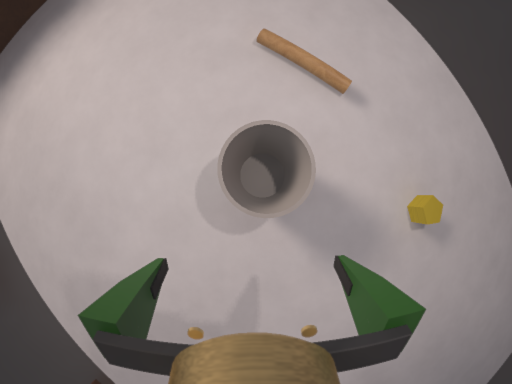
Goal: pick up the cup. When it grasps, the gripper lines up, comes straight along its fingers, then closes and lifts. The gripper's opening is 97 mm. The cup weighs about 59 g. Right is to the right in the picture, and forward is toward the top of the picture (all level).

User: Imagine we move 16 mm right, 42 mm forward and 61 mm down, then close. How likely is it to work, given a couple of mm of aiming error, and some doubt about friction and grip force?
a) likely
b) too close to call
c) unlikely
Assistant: b

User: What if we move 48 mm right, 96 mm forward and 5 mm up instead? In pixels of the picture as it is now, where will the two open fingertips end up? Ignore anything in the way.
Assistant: (249, 94) and (402, 105)

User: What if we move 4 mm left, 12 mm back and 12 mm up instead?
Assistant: (156, 288) and (332, 286)

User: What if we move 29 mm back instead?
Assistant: (171, 308) and (330, 305)

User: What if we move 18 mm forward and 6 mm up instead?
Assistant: (162, 234) and (339, 232)
